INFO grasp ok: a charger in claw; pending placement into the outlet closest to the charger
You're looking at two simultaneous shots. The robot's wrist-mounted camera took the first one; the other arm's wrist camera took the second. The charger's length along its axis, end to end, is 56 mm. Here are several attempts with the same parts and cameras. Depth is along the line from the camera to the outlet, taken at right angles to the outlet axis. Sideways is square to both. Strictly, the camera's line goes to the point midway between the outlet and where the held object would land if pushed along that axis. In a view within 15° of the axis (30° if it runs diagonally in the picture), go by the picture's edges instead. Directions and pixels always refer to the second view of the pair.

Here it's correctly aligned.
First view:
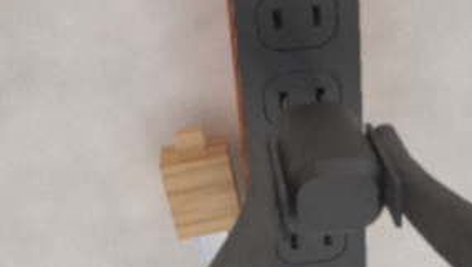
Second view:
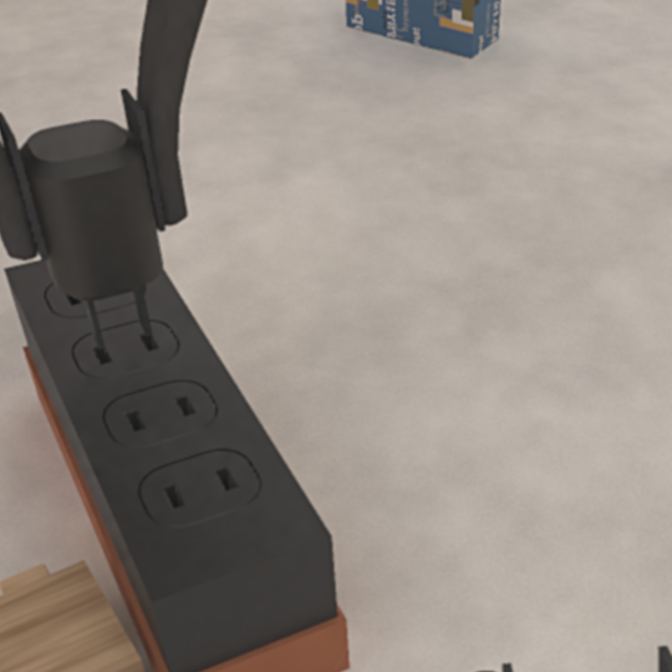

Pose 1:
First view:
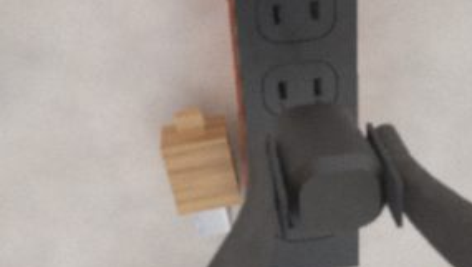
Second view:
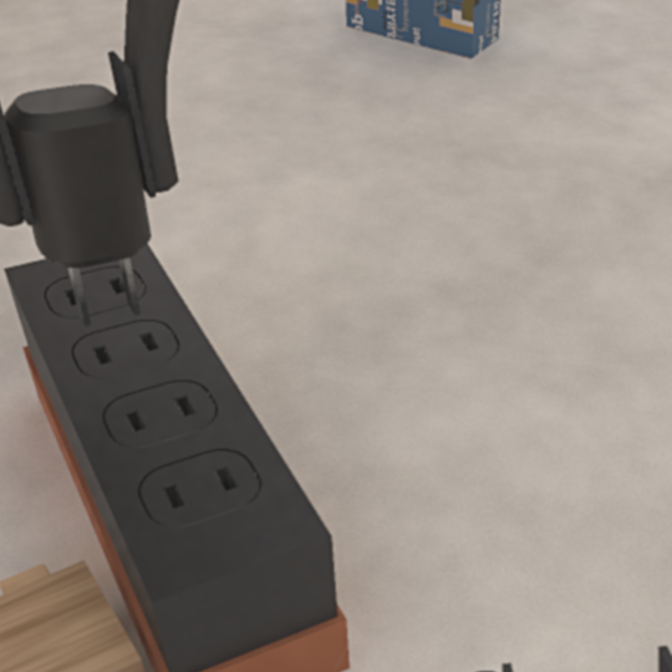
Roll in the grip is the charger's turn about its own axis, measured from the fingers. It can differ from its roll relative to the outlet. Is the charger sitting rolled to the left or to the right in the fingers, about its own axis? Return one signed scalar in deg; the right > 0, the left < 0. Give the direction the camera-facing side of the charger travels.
0

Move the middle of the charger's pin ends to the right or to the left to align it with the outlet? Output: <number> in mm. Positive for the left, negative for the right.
-2.0

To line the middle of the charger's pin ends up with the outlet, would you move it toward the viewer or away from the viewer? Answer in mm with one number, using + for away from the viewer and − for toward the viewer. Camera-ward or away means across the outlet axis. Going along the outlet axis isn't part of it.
0.7
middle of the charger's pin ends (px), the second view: (109, 315)
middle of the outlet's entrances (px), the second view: (125, 348)
